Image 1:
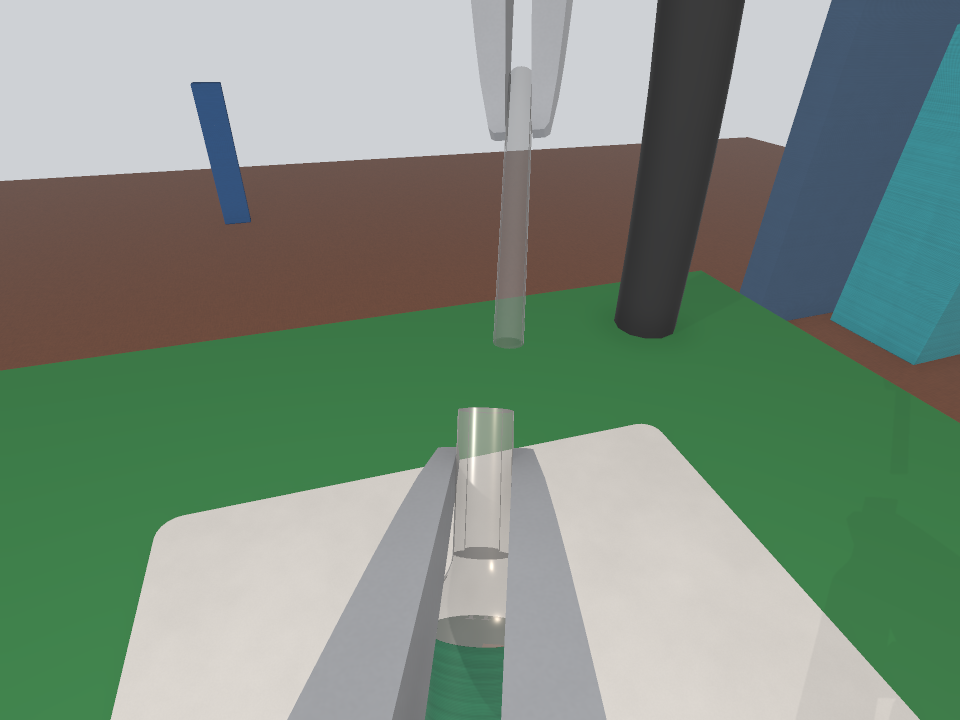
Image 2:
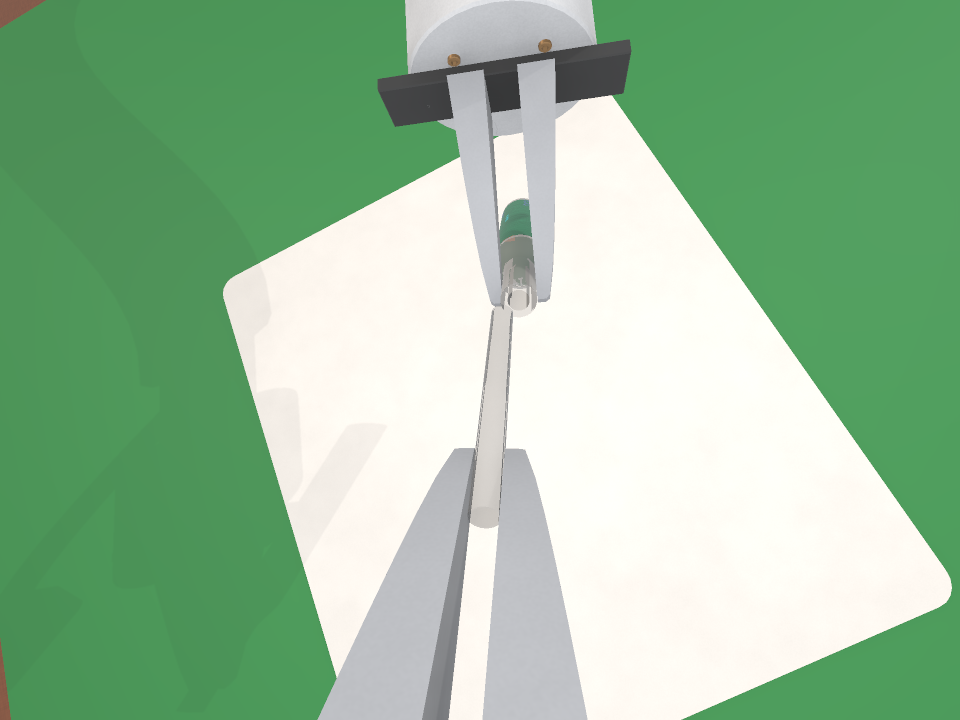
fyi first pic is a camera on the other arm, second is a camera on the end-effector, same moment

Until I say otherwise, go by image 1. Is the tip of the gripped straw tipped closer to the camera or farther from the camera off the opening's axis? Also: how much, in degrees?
Closer, 9 degrees
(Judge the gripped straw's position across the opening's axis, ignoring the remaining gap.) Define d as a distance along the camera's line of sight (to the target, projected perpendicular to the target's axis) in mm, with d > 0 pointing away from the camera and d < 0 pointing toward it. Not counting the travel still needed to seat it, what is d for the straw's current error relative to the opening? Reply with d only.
-2
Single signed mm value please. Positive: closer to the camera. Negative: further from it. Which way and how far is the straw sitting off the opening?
2
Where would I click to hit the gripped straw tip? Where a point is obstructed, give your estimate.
(508, 343)
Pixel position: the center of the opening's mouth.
(485, 410)
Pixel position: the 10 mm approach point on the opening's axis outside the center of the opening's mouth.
(487, 367)
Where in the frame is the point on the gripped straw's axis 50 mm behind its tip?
(517, 162)
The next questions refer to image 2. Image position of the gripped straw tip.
(502, 314)
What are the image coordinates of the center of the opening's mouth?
(518, 300)
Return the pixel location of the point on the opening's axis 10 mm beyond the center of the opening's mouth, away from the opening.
(518, 311)
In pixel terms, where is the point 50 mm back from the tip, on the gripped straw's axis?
(493, 420)
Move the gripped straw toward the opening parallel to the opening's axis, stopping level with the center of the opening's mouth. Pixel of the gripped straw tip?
(504, 297)
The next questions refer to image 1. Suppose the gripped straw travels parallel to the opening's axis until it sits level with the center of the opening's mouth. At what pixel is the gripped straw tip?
(507, 410)
